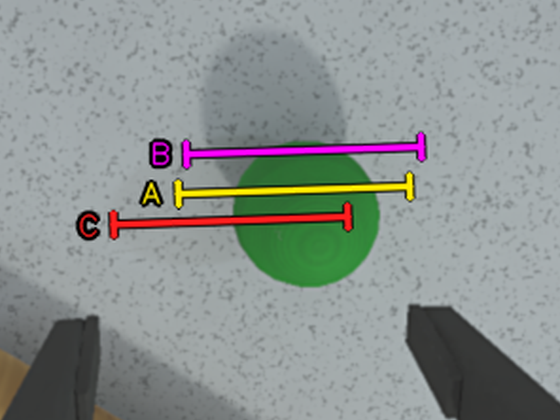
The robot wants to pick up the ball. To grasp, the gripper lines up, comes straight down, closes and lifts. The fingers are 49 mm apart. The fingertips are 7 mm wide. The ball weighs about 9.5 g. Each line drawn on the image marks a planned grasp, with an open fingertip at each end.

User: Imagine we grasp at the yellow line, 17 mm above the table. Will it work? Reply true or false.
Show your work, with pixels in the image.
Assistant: Open fingertips: (178, 193) and (409, 186)
Way in: clear.
The fingers overlap it by 14 mm from their tips.
Width at the pads: 29 mm
Once gripped, the pads press on it about 20° from head-on.
Weight: about 9.5 g
Center of mass: (304, 212), 6 mm horizontally from the middle of where it's gripped
The pads can hold that.
Answer: true
